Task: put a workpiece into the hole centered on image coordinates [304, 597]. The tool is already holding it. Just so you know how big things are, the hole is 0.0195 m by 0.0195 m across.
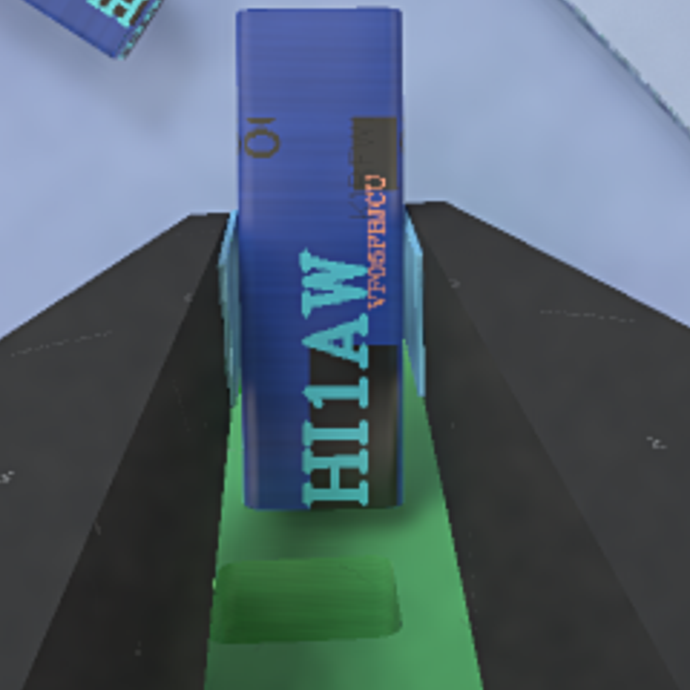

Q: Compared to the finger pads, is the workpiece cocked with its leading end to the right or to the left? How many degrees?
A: 2 deg left

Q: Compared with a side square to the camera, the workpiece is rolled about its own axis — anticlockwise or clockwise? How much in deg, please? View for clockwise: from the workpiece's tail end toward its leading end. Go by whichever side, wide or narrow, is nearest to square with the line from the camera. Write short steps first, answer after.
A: Across its leading end, its midline runs from (246, 487) to (399, 485)
Square to the camera, that would run from (247, 487) to (399, 485)
So it's rolled about 0°
Answer: 0 deg

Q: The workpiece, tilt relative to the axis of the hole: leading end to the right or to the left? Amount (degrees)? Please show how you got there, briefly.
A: Leading end at (323, 486)
50 mm back along its center line: (319, 75)
If it were straight, that would be at (300, 75)
The difference has a component of 18.9 px to the right
At about 8.55 px/mm, that's 18.9 / 8.55 = 2.2 mm
Its tail end leans asin(2.2 / 50) = 3° that way, so its leading end points to the left
Answer: 3 deg left

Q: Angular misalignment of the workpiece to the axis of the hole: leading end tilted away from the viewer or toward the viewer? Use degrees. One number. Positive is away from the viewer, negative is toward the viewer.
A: -4

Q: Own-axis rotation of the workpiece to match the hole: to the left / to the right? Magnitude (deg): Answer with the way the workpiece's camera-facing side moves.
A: 0 deg

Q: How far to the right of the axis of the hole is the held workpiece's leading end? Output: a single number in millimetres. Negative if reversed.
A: 2.8

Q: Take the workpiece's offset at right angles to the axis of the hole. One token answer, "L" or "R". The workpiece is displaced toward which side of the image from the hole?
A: R

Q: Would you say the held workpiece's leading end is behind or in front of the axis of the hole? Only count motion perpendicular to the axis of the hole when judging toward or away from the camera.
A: Behind

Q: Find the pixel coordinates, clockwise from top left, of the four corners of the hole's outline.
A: (219, 562), (390, 554), (404, 636), (204, 644)

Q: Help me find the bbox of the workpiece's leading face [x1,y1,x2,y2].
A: [242, 464, 405, 510]

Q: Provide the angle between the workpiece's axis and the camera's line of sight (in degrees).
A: 73

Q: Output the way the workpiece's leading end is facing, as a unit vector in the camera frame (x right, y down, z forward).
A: [0.01, 1.00, 0.05]

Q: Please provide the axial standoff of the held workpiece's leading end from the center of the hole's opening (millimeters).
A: 3.6

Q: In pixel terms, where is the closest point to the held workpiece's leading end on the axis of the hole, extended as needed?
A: (302, 566)

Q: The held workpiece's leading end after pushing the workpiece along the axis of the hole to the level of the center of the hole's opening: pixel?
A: (324, 513)

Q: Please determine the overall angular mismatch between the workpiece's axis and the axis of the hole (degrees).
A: 5
